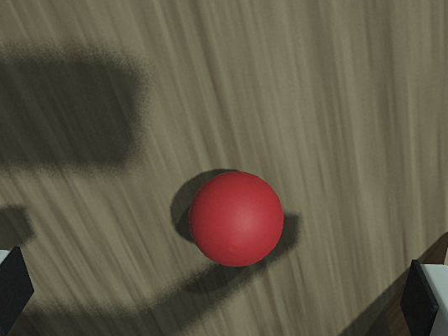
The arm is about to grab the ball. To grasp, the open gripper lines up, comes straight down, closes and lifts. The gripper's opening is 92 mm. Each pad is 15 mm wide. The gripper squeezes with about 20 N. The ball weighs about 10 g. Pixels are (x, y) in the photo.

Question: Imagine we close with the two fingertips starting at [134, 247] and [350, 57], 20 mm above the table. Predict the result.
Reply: A finger catches its edge, and pushes it aside.
